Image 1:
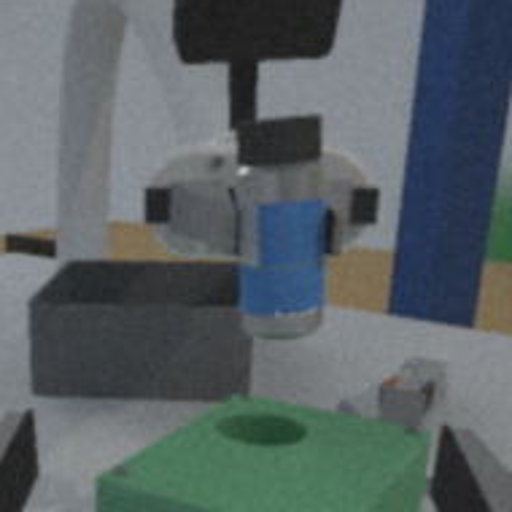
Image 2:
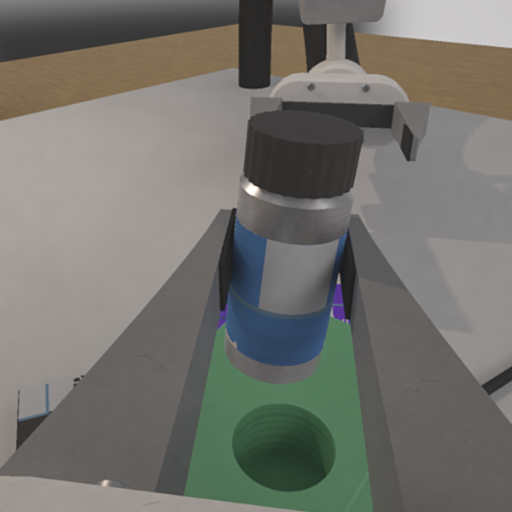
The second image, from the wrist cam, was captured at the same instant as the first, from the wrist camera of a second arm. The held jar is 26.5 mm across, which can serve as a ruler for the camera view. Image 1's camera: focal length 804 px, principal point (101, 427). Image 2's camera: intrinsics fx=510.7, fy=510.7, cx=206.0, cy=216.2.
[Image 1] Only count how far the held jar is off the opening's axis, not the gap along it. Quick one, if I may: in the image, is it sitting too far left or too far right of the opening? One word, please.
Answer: right
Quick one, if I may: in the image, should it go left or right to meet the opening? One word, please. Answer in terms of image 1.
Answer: left
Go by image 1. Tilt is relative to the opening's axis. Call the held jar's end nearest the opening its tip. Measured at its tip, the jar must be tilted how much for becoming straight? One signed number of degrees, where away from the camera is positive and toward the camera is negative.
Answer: -2°
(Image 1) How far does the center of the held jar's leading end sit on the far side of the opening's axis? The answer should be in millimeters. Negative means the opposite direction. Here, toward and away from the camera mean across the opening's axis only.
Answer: 0.0
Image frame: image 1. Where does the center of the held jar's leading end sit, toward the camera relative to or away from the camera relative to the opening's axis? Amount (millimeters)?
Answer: 0.0 mm
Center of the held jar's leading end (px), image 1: (282, 329)
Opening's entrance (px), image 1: (261, 428)
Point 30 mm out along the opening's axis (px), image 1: (267, 344)
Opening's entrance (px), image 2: (283, 443)
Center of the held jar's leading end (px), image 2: (271, 353)
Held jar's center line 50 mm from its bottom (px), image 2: (295, 188)
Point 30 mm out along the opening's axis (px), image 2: (286, 371)
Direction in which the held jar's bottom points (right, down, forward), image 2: [-0.06, 0.89, 0.45]
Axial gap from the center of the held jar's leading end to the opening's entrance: 35.3 mm
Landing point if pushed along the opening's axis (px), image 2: (269, 440)
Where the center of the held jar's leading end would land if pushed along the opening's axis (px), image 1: (274, 429)
